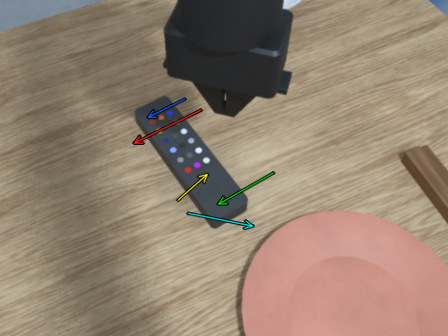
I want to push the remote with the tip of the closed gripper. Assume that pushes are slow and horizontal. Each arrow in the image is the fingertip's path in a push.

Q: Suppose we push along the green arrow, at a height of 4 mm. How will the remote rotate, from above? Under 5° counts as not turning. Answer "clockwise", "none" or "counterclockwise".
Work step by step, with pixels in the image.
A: The push goes from (273, 172) to (218, 204).
In the image, it goes mostly left.
The center of mass is at (187, 157).
The push's line passes below the center of mass.
Pushing left, below the center of mass, turns it clockwise.
Answer: clockwise
